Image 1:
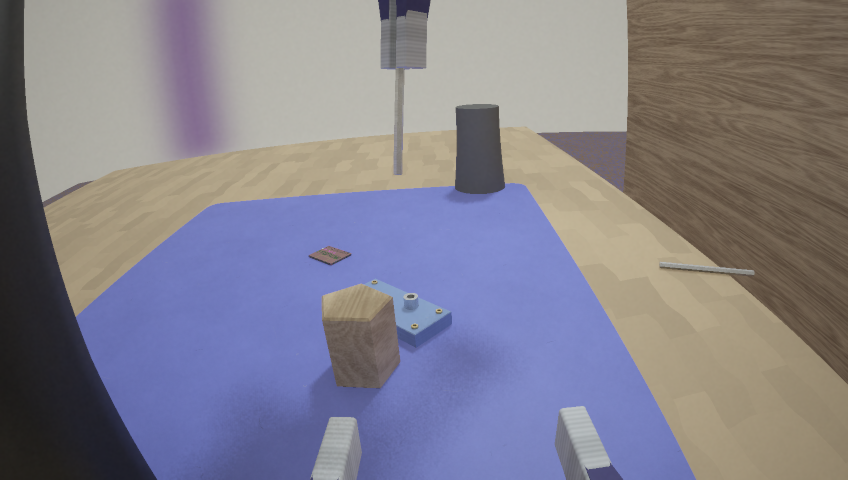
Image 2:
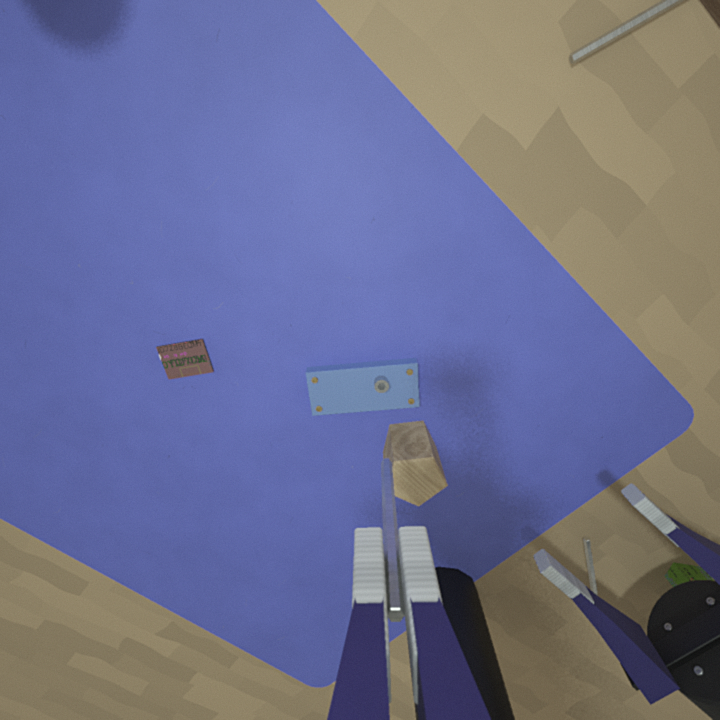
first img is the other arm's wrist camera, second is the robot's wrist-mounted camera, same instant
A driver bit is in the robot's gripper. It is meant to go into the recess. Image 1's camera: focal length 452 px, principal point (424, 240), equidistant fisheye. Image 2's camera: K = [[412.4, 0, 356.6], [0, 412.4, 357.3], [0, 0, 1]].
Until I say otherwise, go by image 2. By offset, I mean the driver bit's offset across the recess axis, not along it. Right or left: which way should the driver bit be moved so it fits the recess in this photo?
right

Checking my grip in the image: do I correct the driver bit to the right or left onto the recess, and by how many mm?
Right, 1.7 mm

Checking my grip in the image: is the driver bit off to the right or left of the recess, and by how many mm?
Left, 1.7 mm

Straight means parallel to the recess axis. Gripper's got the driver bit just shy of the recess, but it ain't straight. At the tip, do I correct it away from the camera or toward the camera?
Toward

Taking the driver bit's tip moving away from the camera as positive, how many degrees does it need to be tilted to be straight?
-9°

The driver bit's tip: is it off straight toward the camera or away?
Away, by 9°.
